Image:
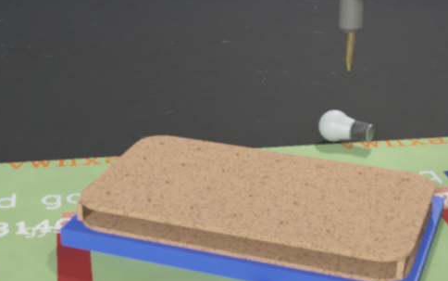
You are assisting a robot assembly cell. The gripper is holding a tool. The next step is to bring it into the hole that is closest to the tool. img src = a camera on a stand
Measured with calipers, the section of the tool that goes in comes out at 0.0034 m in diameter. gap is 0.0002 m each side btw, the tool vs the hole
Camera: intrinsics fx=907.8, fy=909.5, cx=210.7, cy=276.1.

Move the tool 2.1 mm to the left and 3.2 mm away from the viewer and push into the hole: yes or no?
No. That move goes the wrong way. Swing the tool's rear end 8.7° toward the viewer, pivoting on its bottom. Shift the tool 2.1 mm to the left and 3.2 mm toward the viewer. Then guide it straight in.
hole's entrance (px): (330, 231)
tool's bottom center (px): (348, 71)
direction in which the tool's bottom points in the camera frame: [0.00, 0.93, 0.38]
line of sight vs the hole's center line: 61.9°
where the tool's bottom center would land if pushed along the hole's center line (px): (335, 228)
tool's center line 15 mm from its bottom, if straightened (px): (351, 36)
